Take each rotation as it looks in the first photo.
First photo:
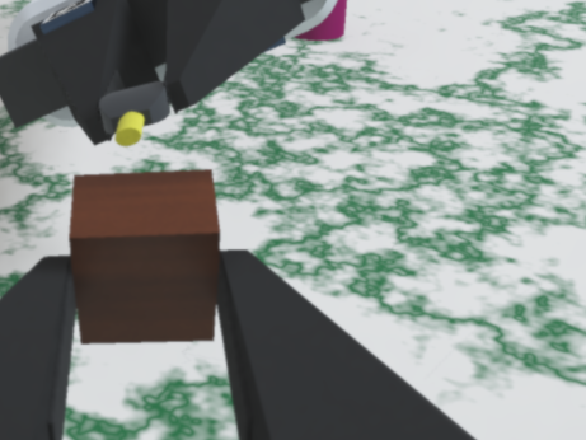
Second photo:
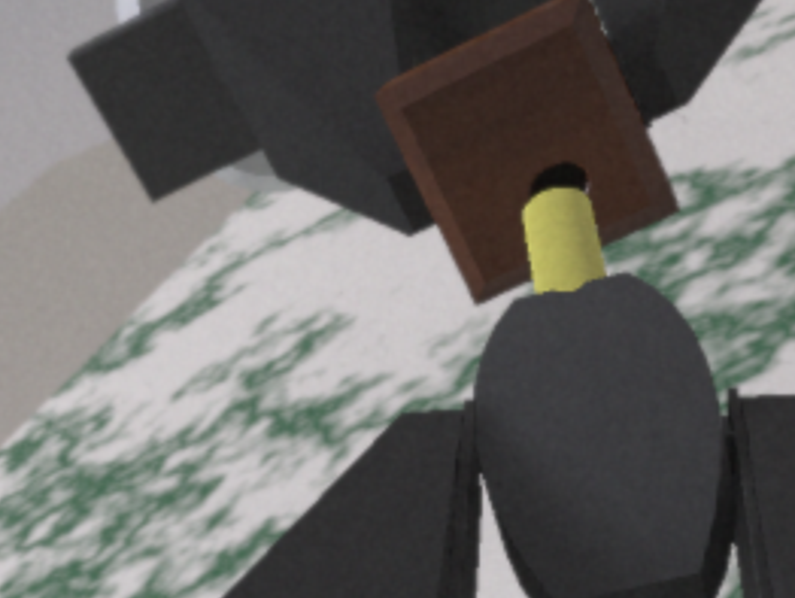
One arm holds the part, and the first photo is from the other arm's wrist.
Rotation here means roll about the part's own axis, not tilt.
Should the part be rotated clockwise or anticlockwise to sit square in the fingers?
anticlockwise
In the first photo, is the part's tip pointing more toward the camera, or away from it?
toward
